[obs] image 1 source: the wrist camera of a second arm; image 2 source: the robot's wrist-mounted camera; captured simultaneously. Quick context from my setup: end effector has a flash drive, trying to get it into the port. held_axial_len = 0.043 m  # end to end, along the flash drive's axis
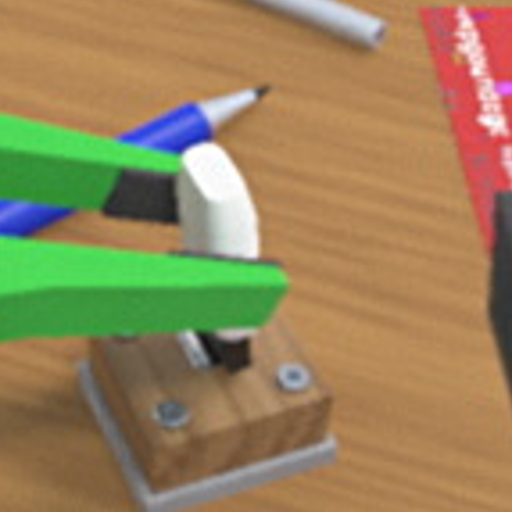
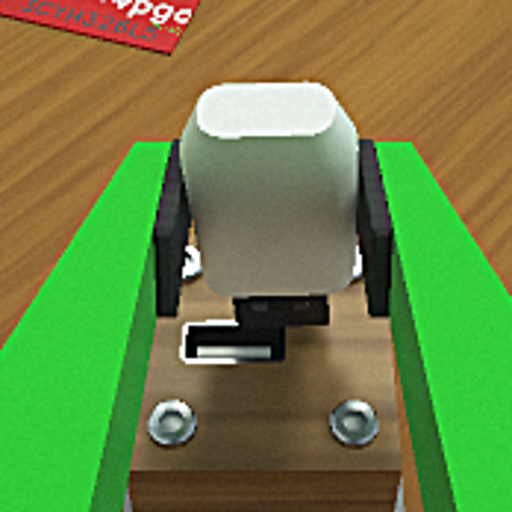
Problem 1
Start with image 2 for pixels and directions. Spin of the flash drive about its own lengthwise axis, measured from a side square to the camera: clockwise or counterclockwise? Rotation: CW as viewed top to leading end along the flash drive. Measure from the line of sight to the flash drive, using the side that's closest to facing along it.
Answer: clockwise

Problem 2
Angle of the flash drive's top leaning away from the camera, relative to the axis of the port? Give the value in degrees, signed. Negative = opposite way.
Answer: -5.0

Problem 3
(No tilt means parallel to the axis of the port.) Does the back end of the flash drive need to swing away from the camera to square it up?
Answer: Yes

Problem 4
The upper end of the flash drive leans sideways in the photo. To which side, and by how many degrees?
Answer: Left, 2.8°

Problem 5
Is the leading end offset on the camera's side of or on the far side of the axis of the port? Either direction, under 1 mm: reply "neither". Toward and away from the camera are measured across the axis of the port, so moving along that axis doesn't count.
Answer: far side

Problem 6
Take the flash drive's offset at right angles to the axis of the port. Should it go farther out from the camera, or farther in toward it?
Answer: Farther in toward the camera, 2.5 mm.

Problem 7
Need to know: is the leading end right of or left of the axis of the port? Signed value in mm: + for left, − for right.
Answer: -6.4

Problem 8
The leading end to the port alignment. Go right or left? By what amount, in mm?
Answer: 6.4 mm left
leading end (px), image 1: (227, 349)
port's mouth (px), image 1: (200, 341)
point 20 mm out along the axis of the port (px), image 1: (204, 264)
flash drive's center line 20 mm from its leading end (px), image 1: (221, 271)
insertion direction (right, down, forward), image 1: [-0.05, 0.76, 0.64]
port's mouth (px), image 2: (234, 342)
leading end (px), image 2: (282, 311)
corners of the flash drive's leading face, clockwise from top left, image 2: (237, 297), (328, 295), (329, 326), (236, 328)
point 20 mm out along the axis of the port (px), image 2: (229, 252)
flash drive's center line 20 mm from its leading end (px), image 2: (275, 230)
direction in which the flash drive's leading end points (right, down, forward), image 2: [0.05, 0.63, 0.78]
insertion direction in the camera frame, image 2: [0.00, 0.69, 0.72]
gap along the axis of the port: 3.1 mm
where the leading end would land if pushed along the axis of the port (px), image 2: (282, 324)
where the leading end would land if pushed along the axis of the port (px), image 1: (227, 361)
